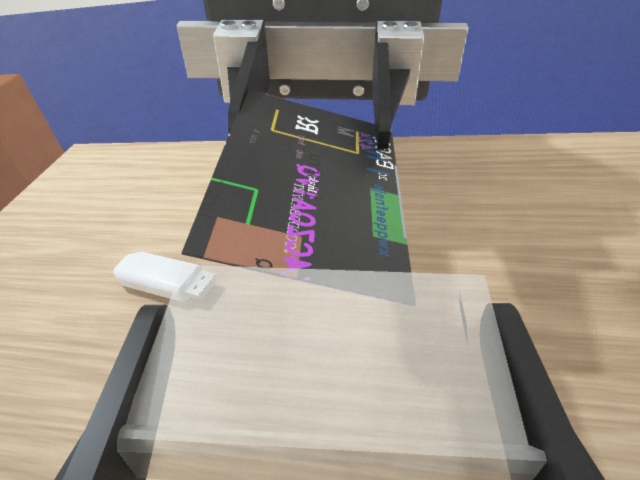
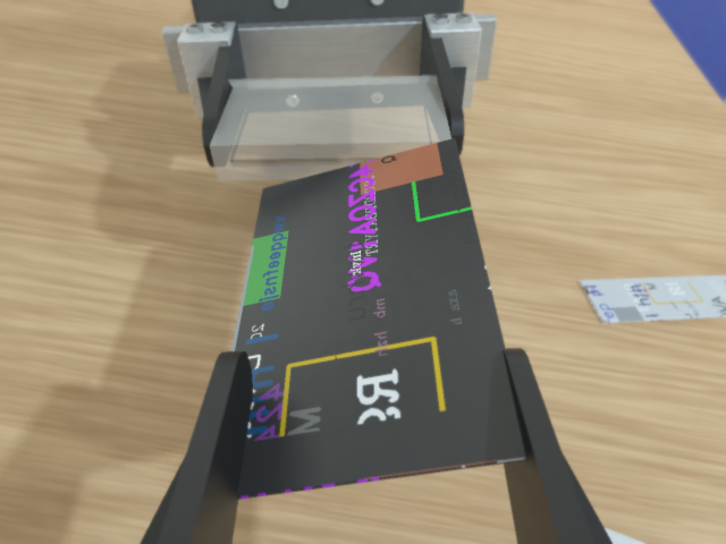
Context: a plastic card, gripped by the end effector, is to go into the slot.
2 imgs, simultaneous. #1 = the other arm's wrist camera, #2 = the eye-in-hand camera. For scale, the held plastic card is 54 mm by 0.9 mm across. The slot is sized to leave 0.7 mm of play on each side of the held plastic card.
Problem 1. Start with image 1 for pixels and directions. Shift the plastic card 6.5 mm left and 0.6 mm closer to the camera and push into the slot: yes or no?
No. That move goes the wrong way. Tilt the plastic card's tail end 3.0° closer to the camera, pivoting on its tip. Roll it 15.8° clockwise, as seen from its tail end. Shift the plastic card 6.5 mm right and 0.6 mm closer to the camera. Then slide it straight in.
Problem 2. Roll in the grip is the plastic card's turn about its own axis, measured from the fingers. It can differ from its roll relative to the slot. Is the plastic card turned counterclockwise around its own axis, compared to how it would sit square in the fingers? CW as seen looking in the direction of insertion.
yes
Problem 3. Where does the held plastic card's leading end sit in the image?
(302, 280)
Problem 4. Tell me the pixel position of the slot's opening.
(331, 286)
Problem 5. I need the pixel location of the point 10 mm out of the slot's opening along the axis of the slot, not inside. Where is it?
(332, 254)
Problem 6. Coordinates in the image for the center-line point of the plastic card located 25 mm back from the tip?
(309, 212)
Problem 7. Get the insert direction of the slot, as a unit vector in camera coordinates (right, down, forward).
[-0.06, 0.69, -0.72]
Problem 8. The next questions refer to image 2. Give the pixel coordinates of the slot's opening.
(331, 161)
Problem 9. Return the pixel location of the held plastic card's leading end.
(355, 164)
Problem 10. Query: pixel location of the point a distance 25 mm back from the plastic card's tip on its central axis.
(356, 226)
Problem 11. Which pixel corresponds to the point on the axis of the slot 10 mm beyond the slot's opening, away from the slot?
(330, 182)
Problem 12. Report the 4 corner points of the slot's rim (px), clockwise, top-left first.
(229, 159), (434, 156), (433, 163), (231, 167)
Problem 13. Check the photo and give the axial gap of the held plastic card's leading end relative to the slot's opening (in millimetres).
1.6
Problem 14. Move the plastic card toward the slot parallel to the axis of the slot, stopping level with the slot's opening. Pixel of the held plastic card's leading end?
(355, 161)
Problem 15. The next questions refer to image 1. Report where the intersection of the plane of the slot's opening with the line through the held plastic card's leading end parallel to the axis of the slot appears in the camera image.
(301, 286)
